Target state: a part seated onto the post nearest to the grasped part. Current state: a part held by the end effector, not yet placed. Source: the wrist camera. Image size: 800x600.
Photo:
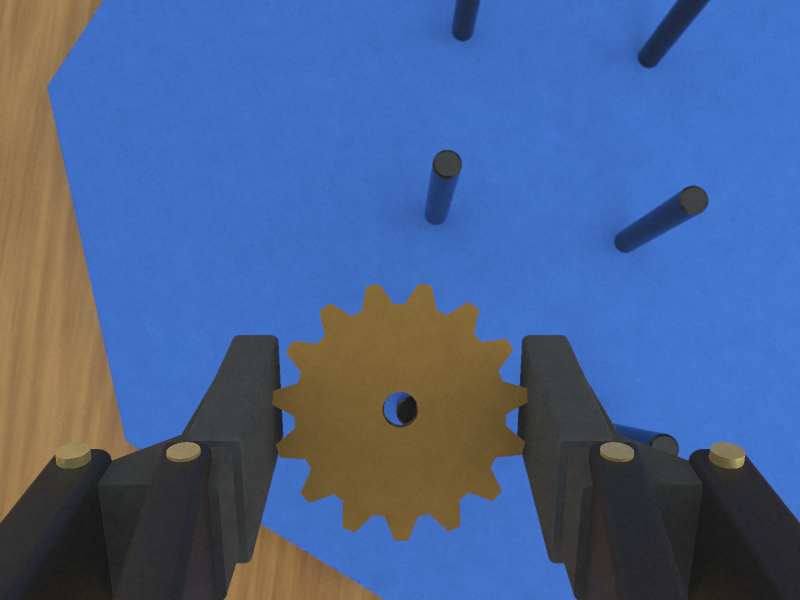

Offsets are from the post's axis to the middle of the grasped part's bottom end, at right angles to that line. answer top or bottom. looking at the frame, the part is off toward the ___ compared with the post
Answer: top

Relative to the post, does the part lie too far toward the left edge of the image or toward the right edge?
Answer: It lies too far toward the left edge.

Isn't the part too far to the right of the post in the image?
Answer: No

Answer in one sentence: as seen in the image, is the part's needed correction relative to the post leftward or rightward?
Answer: Its needed correction is rightward.
